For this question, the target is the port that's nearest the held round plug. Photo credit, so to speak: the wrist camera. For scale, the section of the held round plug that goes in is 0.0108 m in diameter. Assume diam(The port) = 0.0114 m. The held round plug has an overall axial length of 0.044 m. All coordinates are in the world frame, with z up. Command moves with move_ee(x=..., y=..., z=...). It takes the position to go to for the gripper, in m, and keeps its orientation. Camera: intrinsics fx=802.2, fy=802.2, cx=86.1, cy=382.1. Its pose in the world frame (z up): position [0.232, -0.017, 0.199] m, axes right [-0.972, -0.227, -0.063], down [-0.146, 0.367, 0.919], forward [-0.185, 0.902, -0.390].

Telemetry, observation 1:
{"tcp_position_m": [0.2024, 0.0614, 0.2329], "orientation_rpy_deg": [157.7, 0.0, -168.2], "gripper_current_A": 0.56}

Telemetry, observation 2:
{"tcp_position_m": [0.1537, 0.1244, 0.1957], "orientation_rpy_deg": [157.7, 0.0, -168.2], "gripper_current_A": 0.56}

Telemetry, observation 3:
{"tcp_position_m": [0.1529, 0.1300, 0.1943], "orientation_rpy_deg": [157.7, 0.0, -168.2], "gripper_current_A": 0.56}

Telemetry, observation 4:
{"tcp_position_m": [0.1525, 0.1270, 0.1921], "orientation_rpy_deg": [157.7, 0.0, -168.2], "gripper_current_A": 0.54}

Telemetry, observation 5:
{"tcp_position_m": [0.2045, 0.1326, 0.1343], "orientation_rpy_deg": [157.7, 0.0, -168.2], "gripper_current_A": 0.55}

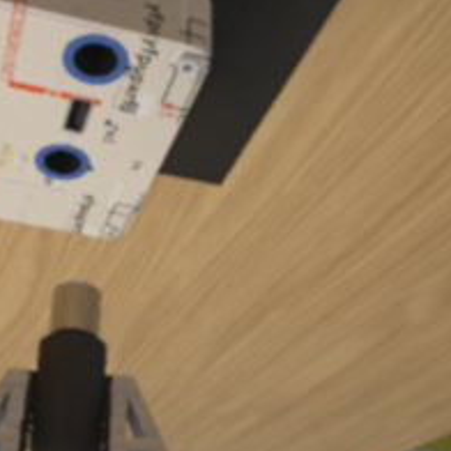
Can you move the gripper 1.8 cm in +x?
move_ee(x=0.2225, y=0.1326, z=0.1343)

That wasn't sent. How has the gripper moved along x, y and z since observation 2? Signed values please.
[0.0508, 0.0082, -0.0614]
